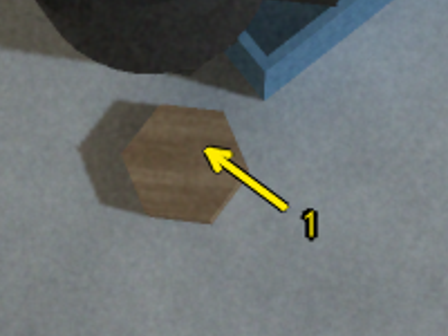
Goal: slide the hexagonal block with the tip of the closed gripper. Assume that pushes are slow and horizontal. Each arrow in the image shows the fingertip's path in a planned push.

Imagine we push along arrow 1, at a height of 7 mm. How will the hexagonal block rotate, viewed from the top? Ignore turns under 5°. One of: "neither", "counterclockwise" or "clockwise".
counterclockwise
